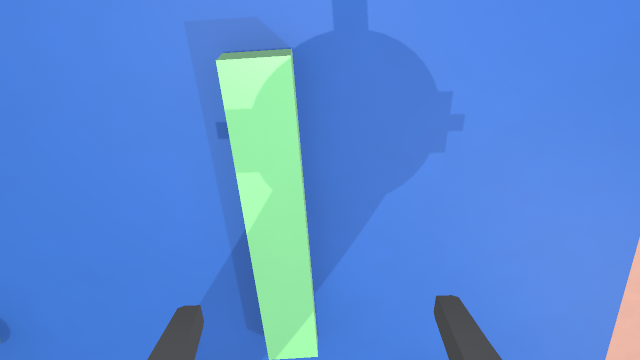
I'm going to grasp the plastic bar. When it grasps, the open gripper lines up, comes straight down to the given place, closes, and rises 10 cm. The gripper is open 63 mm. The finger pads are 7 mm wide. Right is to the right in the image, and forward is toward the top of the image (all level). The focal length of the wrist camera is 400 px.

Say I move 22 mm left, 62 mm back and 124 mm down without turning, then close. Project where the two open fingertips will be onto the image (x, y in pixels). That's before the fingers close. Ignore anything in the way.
(227, 233) and (329, 229)

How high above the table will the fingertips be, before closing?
10 mm

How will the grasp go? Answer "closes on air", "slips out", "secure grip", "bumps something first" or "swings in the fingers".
secure grip
